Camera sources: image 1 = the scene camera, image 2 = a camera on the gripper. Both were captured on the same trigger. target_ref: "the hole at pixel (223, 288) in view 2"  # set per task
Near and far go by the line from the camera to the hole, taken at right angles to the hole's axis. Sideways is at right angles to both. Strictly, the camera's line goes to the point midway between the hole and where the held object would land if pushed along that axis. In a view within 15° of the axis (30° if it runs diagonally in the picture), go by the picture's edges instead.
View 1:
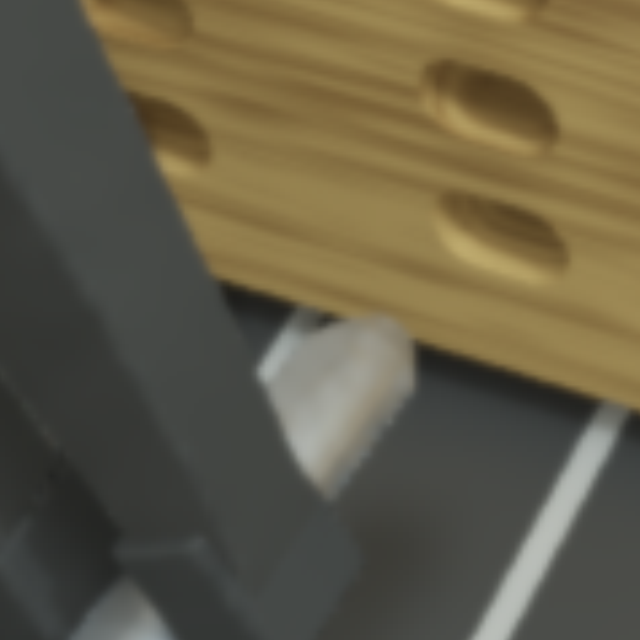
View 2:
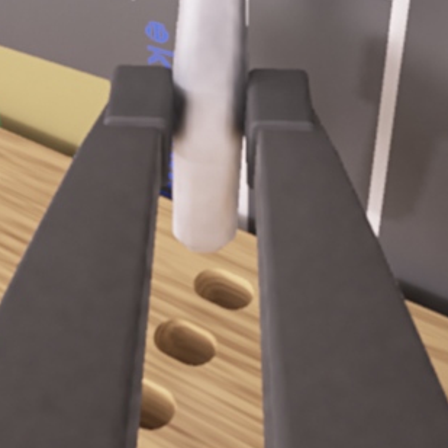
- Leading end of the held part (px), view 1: (377, 337)
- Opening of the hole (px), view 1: (500, 237)
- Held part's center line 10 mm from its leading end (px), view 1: (320, 413)
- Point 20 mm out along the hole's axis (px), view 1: (400, 387)
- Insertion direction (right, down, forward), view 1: [0.44, -0.64, 0.63]
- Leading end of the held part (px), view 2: (204, 242)
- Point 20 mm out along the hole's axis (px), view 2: (226, 224)
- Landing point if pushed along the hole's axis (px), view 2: (202, 317)
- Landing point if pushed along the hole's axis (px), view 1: (492, 165)
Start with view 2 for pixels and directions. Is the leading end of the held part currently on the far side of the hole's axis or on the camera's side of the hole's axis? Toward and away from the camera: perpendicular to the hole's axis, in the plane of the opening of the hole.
Camera's side
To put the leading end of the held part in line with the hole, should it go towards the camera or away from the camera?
Away
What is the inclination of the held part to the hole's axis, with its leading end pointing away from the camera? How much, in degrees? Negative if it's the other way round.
3
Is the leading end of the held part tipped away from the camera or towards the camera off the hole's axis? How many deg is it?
Away, 3 degrees
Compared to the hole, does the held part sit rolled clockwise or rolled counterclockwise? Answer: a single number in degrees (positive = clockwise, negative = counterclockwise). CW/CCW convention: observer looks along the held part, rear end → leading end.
-29
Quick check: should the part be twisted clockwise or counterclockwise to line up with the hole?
clockwise
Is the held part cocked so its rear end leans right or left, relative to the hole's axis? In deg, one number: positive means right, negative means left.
1
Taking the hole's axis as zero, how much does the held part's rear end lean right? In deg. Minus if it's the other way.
1
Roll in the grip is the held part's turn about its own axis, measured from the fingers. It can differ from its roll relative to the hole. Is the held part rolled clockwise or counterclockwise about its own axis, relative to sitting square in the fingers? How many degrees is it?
0 degrees
